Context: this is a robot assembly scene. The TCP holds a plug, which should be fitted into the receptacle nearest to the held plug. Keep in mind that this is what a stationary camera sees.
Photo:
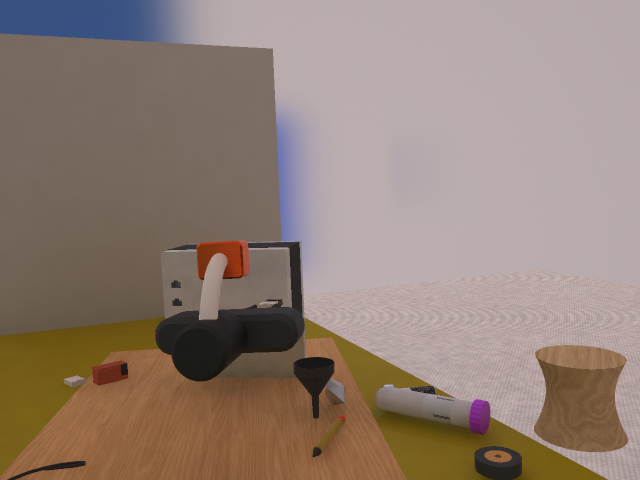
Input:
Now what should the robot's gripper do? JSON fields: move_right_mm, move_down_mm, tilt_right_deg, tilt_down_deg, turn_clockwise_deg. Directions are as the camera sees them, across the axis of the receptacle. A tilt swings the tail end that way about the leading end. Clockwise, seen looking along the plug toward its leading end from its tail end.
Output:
{"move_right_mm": 0.2, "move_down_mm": 1.9, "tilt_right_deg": -1, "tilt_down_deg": 4, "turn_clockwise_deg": 2}
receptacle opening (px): (274, 302)
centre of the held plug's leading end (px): (270, 304)
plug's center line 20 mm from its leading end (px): (266, 306)
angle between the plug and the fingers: 0.0 deg
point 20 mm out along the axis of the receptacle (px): (270, 305)
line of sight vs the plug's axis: 14.3 deg
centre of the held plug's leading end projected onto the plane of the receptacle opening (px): (274, 300)
